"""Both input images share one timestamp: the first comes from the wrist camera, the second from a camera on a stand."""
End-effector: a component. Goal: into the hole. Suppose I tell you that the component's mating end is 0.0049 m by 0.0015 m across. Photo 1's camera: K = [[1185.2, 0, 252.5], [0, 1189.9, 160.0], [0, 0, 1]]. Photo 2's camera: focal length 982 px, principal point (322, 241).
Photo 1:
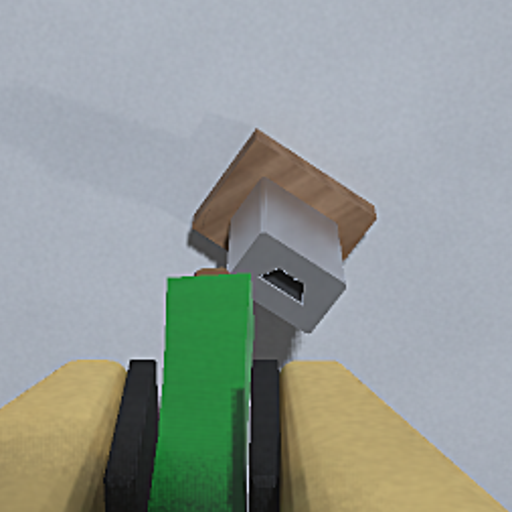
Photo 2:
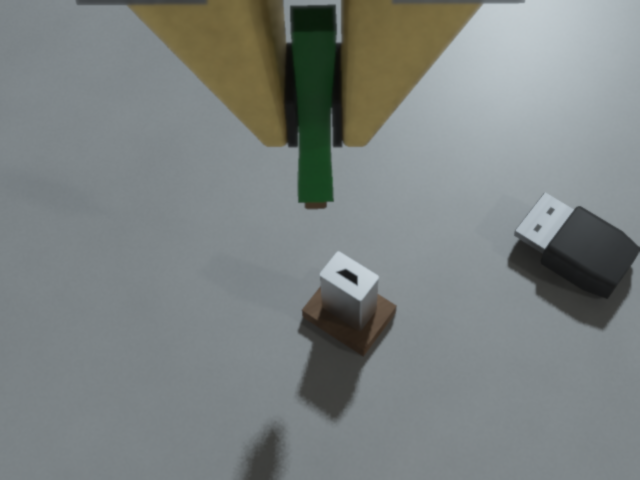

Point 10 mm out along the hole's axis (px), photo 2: (349, 255)
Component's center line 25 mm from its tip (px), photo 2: (314, 142)
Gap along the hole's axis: 16.0 mm
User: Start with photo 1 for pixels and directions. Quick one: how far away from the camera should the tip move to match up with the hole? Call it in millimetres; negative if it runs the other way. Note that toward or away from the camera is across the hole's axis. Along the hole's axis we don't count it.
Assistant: 8.5
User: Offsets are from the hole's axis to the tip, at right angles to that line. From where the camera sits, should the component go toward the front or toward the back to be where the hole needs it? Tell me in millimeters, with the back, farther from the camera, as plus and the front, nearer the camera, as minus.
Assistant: +8.5 mm
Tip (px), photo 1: (212, 273)
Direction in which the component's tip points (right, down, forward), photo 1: [-0.01, -0.33, 0.95]
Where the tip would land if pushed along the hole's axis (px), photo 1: (219, 210)
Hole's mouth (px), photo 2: (349, 275)
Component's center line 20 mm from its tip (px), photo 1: (207, 376)
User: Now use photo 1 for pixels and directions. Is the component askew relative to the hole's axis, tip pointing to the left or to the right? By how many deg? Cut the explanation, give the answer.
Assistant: 1 deg left
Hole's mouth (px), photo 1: (286, 283)
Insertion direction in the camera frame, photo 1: [0.01, -0.33, 0.94]
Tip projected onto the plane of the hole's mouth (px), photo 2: (317, 242)
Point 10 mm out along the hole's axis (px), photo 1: (287, 325)
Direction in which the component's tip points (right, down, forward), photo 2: [0.00, 0.48, 0.88]
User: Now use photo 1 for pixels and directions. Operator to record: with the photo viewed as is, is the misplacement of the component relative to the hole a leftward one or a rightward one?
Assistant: Leftward
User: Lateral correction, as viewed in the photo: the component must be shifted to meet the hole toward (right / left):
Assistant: Right
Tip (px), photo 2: (315, 207)
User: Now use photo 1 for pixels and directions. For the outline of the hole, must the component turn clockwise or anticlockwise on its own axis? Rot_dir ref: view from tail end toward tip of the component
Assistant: Clockwise
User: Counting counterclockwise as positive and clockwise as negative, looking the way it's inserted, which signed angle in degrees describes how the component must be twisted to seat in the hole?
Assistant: -38°
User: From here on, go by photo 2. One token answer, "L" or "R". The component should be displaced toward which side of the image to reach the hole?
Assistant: R
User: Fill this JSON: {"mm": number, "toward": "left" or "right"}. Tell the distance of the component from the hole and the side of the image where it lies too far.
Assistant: {"mm": 7.0, "toward": "left"}
